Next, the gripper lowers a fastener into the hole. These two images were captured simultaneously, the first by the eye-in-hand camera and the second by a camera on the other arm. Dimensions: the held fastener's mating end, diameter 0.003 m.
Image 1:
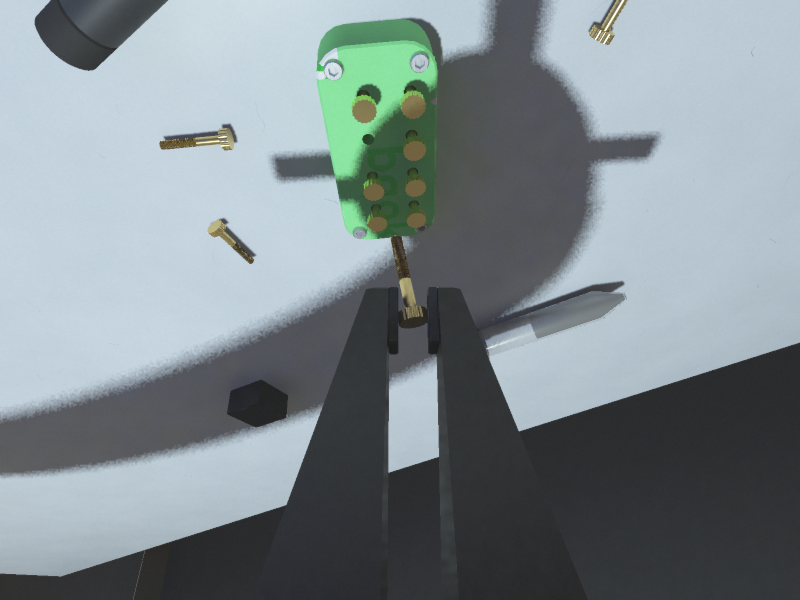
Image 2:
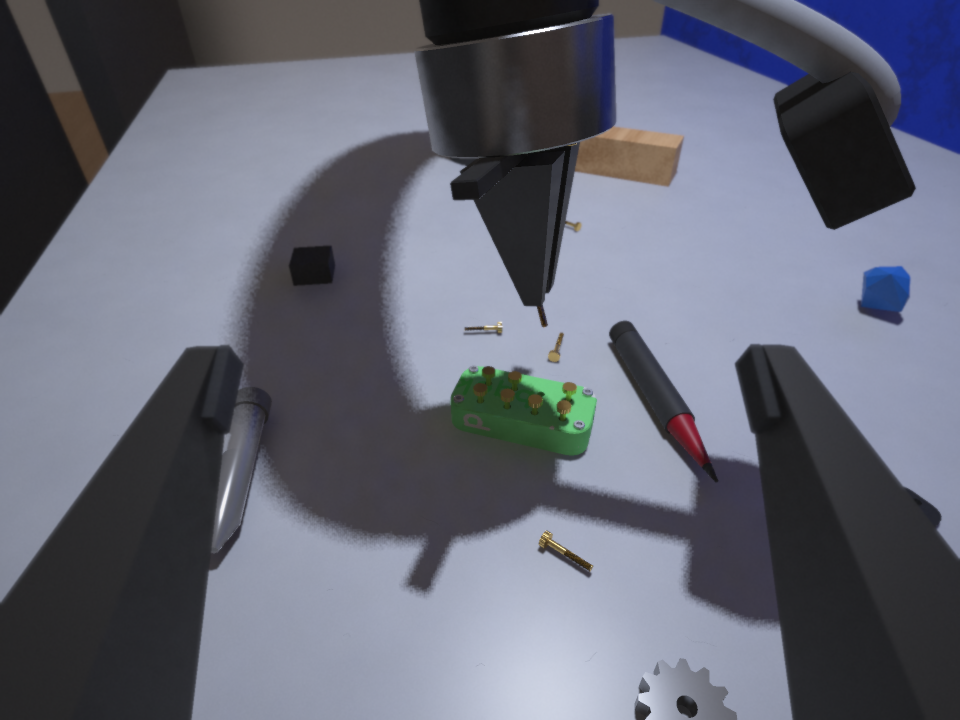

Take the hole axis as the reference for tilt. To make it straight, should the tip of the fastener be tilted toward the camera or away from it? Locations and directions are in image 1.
The tip should be tilted 14° away from the camera.
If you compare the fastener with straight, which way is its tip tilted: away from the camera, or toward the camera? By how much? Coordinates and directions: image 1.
Toward the camera, 14 degrees
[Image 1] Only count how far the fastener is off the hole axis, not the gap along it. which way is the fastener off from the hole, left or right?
right
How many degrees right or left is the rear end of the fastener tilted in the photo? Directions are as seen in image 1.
5° right.
